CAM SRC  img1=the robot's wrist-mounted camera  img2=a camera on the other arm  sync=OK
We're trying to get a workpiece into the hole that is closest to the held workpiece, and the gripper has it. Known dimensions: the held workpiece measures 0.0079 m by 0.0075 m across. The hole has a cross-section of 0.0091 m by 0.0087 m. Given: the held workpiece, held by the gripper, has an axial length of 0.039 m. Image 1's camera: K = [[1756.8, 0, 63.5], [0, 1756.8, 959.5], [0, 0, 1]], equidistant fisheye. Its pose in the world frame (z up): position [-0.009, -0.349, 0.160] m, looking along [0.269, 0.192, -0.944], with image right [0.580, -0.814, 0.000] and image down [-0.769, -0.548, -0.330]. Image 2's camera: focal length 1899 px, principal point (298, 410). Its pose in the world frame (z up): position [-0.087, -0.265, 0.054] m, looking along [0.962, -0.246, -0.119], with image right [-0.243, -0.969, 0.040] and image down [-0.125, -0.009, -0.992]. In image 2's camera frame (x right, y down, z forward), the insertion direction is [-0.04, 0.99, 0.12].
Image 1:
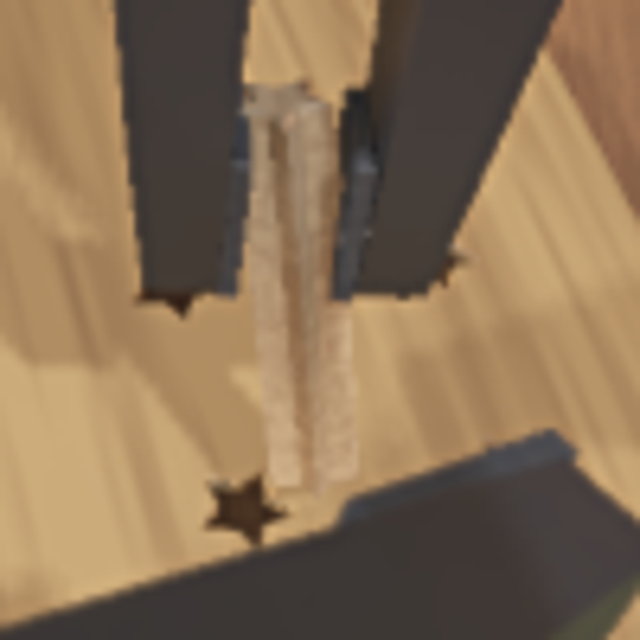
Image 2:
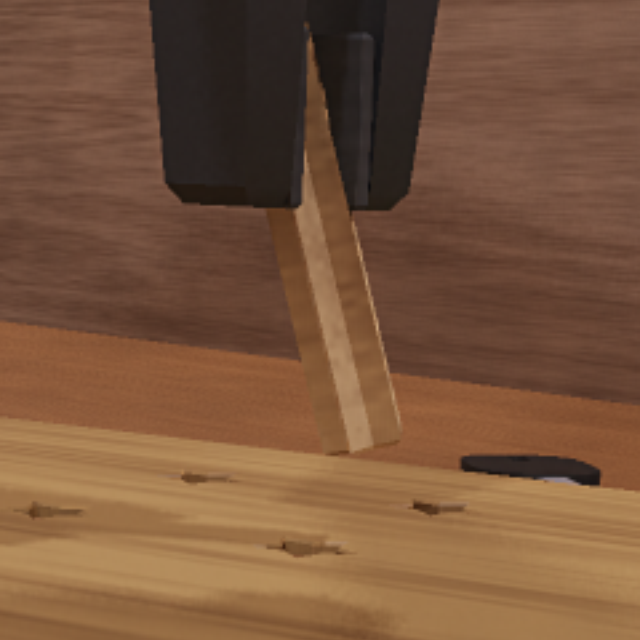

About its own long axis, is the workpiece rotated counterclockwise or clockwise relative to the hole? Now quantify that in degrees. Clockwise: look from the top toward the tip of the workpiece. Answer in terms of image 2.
Clockwise, 12°

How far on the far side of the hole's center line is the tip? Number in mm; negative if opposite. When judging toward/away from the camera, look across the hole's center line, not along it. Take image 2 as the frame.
2.6

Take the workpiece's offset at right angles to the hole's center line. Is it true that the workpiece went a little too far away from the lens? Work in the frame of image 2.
Yes

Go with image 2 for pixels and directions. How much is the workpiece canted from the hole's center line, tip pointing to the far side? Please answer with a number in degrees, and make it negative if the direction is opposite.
-1

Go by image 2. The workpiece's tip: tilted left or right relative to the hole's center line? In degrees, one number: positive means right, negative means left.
16

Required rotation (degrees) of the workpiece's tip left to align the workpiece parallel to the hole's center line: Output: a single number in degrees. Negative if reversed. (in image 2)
16
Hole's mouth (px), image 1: (245, 507)
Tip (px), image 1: (314, 475)
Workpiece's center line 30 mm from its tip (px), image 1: (291, 199)
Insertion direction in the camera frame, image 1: [0.00, 0.33, 0.94]
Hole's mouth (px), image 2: (307, 547)
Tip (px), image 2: (368, 448)
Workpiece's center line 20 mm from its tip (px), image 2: (318, 235)
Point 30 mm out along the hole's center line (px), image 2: (320, 217)
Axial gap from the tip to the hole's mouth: 9.0 mm
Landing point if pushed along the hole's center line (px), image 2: (363, 544)
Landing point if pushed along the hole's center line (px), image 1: (302, 529)

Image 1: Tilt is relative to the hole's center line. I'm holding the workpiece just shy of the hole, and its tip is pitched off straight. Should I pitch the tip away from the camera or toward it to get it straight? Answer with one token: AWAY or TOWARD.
AWAY

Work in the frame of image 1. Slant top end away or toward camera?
toward

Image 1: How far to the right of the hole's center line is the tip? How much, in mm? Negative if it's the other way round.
5.7
